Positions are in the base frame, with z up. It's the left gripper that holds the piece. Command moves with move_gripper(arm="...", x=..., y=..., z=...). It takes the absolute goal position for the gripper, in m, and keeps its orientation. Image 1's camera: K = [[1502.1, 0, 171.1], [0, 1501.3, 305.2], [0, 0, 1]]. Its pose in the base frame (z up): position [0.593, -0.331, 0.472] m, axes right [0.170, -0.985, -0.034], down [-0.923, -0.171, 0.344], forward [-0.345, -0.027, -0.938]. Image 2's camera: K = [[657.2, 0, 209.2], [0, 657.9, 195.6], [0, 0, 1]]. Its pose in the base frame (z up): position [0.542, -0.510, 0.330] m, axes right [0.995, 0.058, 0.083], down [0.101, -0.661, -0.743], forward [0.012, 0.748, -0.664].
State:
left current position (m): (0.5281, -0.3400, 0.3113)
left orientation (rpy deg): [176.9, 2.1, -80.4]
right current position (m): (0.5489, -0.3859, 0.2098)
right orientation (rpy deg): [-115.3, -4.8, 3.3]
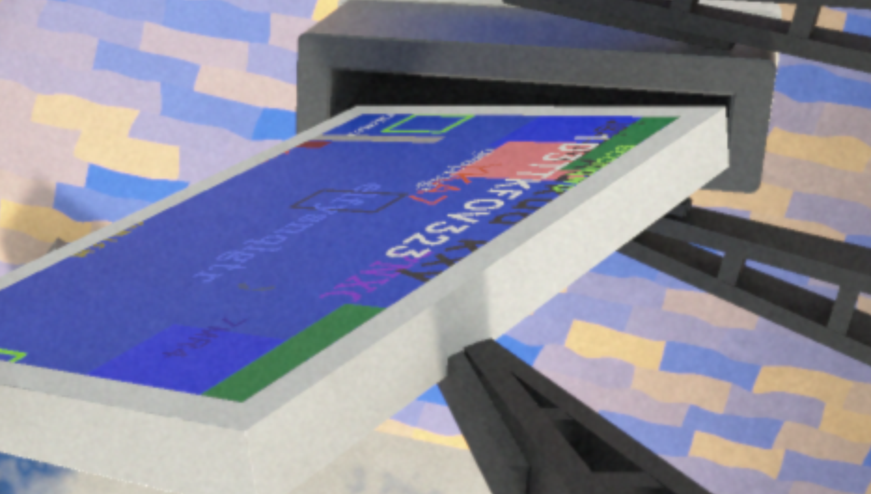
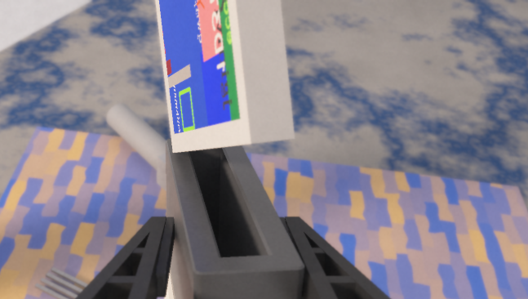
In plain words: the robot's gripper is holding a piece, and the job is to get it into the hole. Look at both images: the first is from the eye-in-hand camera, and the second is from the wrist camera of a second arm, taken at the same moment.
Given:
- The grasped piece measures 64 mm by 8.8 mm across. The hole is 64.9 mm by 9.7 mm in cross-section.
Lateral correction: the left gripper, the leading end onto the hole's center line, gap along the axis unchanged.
move_gripper(arm="left", x=0.5281, y=-0.3373, z=0.3105)
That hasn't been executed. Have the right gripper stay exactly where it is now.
move_gripper(arm="right", x=0.5489, y=-0.3859, z=0.2098)
